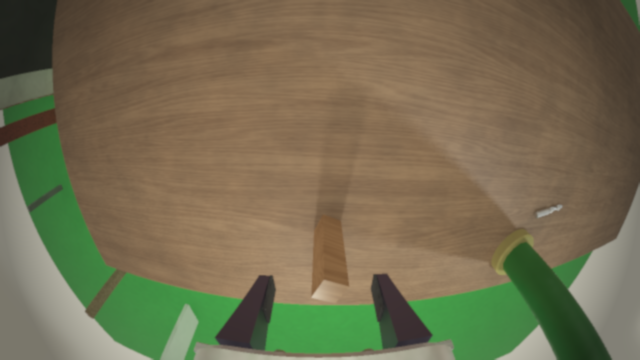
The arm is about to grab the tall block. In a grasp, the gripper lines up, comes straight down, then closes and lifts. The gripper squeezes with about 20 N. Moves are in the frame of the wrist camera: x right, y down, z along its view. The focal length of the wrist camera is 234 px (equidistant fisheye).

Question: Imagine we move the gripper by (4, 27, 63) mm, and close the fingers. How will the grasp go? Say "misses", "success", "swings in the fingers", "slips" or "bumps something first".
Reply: success

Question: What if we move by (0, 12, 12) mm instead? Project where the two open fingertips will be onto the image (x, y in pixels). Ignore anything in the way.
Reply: (278, 290) and (367, 289)

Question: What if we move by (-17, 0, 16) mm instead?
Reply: (254, 270) and (341, 272)

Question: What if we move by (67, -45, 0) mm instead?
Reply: (388, 209) and (470, 205)

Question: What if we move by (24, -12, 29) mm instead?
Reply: (315, 250) and (396, 247)

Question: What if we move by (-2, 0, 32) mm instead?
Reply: (280, 264) and (360, 263)

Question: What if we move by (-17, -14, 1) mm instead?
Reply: (247, 259) and (345, 260)

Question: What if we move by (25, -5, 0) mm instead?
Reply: (315, 276) and (410, 271)

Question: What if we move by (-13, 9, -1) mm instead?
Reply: (255, 293) and (350, 295)
